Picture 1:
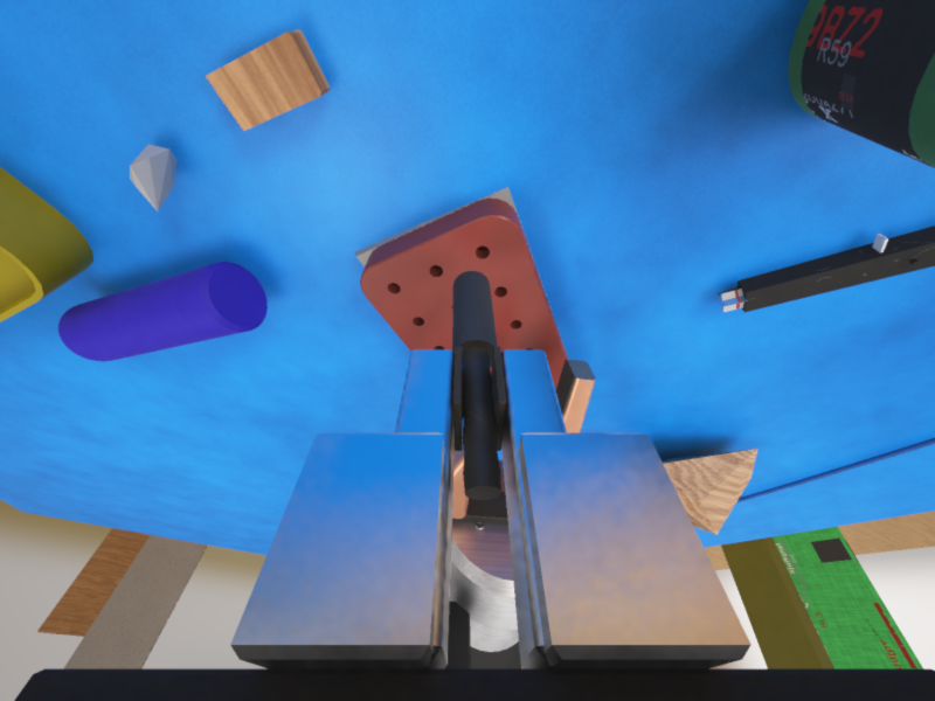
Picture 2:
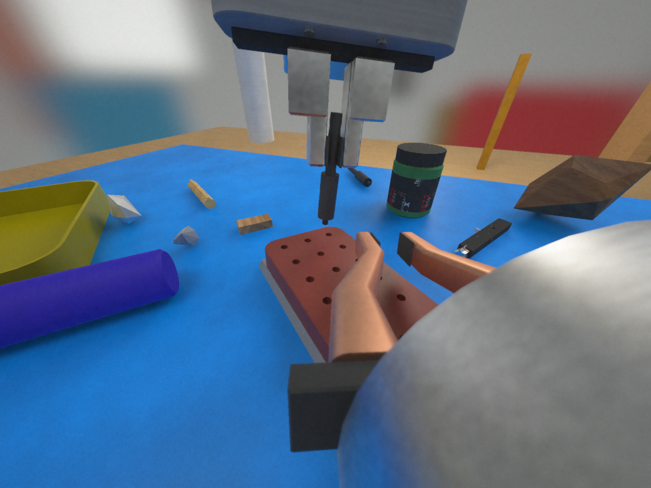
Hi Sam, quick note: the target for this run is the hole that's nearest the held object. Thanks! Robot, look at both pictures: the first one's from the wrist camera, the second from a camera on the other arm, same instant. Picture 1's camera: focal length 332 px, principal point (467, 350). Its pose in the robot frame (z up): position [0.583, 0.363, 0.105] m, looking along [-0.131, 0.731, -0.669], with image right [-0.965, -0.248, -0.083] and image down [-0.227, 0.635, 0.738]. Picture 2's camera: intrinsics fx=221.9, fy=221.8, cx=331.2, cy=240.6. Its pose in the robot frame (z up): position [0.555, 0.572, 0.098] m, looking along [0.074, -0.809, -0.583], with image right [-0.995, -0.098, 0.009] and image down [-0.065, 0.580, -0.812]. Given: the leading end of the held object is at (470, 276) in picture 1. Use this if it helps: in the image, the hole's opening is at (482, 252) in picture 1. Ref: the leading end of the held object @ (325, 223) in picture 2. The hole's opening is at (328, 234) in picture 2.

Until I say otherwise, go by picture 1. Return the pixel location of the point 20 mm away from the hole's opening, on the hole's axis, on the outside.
(484, 284)
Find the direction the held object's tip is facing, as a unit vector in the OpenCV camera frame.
[-0.02, -0.71, 0.70]
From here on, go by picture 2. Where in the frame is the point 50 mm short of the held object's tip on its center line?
(332, 154)
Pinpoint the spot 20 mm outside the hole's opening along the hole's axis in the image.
(330, 211)
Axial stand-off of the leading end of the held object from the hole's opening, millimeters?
11 mm
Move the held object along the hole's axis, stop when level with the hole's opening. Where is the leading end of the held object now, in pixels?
(324, 236)
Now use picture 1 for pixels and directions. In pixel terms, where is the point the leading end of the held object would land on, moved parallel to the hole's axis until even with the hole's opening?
(470, 259)
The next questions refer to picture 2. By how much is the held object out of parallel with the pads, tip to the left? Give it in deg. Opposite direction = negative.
1
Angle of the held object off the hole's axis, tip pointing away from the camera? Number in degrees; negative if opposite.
-1
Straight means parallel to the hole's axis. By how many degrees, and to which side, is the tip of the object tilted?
2° to the left
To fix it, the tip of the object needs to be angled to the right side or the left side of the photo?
It needs to be angled to the right side.
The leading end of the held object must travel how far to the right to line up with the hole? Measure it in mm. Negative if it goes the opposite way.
4
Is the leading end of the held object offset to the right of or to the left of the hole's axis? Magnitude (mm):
left, 4 mm
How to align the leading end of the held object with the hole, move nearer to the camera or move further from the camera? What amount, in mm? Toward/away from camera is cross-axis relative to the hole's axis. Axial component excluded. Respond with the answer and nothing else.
further, 3 mm
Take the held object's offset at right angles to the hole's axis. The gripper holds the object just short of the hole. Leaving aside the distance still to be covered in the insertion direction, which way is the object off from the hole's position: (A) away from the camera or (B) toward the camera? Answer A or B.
B
